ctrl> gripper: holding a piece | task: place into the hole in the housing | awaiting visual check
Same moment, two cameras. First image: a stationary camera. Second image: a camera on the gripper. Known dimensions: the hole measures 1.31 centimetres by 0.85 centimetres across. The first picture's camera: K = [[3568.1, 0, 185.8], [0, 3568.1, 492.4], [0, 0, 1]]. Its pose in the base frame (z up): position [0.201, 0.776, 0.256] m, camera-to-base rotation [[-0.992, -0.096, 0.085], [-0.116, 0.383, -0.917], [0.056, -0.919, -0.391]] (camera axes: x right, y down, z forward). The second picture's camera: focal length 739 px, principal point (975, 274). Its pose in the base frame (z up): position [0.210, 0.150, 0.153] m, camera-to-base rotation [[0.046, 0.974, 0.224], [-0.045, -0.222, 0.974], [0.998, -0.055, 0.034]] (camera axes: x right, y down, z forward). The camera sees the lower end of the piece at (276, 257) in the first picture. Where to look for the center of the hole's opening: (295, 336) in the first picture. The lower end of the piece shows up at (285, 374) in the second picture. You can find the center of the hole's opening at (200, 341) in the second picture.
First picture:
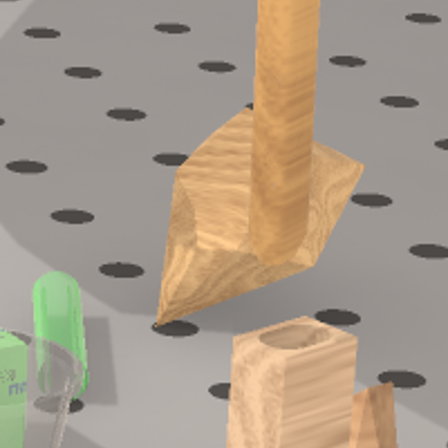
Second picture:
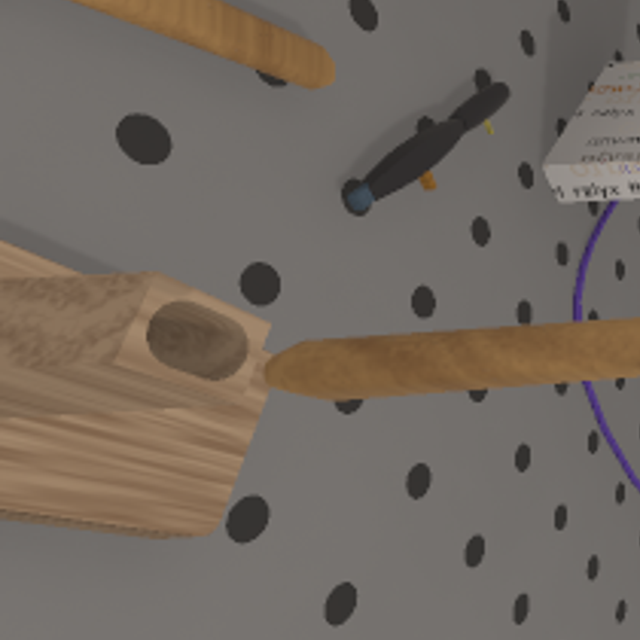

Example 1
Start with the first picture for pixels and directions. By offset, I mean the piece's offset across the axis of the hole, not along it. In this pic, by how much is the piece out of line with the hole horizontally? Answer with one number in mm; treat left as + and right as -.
+4 mm
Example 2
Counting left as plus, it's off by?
4 mm
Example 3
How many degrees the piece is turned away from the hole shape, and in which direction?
8.9° counterclockwise
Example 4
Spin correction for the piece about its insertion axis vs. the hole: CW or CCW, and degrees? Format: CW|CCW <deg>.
CW 8.9
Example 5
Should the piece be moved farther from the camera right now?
No
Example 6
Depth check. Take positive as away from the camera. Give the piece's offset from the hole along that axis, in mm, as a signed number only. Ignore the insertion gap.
+3
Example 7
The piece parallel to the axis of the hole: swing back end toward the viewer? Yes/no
no
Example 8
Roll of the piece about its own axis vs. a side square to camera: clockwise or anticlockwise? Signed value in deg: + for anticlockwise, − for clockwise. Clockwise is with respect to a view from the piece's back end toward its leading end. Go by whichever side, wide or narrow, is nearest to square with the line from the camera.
-35.1
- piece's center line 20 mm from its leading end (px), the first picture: (282, 141)
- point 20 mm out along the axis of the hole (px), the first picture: (304, 217)
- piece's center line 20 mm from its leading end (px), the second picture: (458, 361)
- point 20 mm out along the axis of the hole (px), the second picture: (362, 332)
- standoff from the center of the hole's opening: 12 mm
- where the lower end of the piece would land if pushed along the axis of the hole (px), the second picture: (186, 379)
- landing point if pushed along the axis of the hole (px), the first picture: (272, 328)
